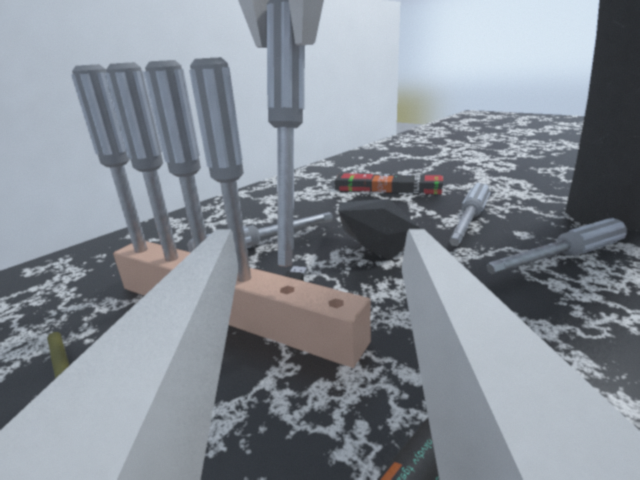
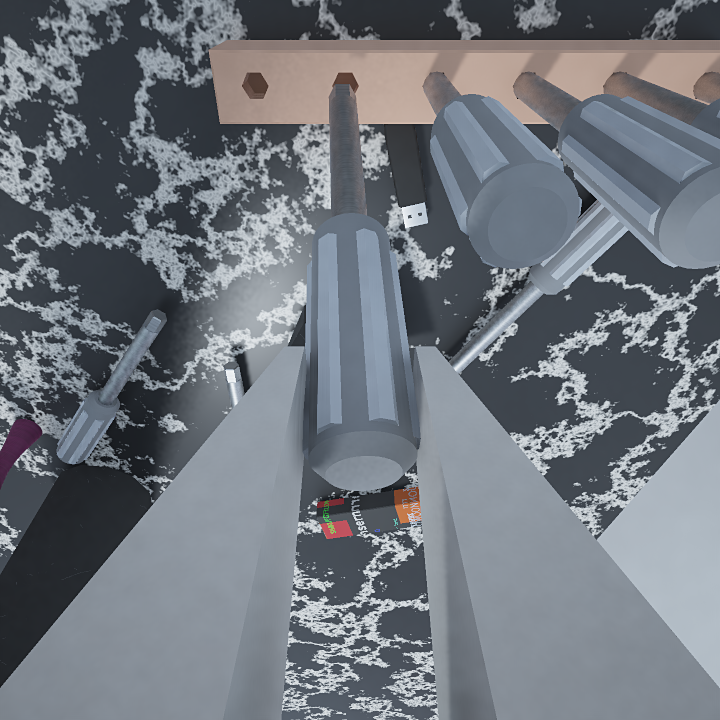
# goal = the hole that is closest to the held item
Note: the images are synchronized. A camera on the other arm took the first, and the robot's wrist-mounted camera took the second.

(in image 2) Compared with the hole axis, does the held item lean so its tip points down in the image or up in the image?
up
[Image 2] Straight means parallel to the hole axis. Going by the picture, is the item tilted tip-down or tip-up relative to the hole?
tip-up
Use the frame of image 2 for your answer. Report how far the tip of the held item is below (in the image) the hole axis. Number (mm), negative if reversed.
0.0
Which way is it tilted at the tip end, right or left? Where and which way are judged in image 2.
left
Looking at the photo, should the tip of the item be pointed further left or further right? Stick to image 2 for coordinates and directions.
It should be pointed further right.
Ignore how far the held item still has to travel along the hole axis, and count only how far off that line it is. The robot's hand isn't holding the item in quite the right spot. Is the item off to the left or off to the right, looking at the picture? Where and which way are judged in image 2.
It's off to the left.
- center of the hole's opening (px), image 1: [287, 289]
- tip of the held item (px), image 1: [285, 264]
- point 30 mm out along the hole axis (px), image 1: [282, 248]
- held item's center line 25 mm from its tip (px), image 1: [285, 224]
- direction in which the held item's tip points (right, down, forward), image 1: [-0.02, 0.98, 0.22]
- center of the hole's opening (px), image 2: [345, 86]
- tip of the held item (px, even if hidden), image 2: [342, 95]
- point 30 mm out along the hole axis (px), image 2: [343, 101]
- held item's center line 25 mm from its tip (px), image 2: [344, 130]
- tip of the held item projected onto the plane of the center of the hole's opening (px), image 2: [343, 86]
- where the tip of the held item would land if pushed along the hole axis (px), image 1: [288, 290]
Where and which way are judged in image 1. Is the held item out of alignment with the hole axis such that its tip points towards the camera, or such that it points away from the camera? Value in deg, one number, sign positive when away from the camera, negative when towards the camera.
-13
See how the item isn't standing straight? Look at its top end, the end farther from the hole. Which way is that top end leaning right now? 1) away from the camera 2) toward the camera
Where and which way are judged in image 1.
1
